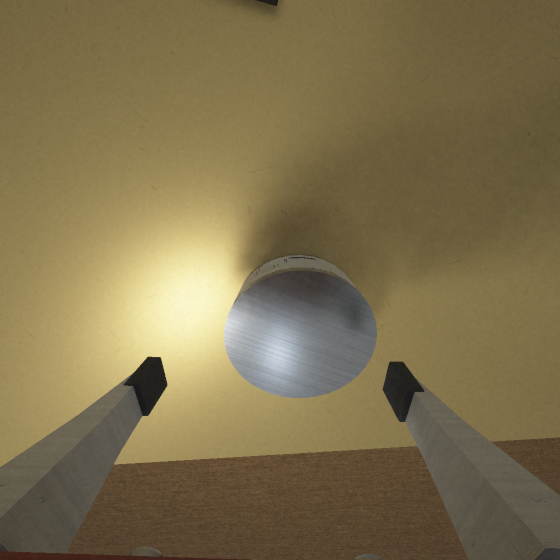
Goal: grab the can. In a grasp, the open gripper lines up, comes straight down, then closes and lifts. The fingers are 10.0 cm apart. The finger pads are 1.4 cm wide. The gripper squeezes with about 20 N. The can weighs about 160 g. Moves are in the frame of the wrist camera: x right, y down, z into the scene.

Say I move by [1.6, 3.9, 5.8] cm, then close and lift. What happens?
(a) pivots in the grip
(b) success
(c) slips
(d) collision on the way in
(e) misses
e

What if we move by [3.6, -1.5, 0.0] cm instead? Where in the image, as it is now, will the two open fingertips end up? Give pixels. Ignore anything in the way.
[243, 338] and [464, 342]

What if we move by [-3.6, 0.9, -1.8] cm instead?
[42, 415] and [310, 421]

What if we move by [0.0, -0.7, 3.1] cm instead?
[193, 337] and [359, 340]

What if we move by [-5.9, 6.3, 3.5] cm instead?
[101, 448] and [261, 452]

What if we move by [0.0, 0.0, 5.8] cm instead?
[208, 336] and [345, 339]

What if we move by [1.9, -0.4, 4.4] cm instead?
[229, 337] and [380, 340]

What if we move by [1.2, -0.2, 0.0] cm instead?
[191, 366] and [411, 371]

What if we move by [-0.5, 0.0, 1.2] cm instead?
[167, 361] and [363, 365]
